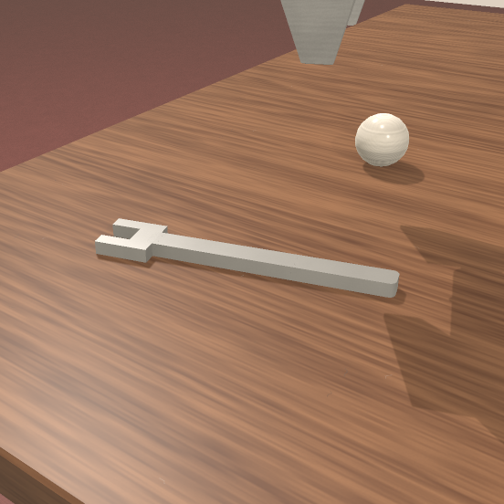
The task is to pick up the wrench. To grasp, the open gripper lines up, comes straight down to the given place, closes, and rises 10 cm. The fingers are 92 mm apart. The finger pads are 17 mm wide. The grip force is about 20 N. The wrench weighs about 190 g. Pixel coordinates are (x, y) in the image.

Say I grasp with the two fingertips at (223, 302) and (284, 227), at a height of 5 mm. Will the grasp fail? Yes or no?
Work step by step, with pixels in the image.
Way in: clear.
The fingers overlap it by 4 mm from their tips.
Width at the pads: 14 mm
Once gripped, the pads press on it head-on.
Weight: about 190 g
Center of mass: (228, 256), 17 mm horizontally from the middle of where it's gripped
The pads can hold that.
Answer: No
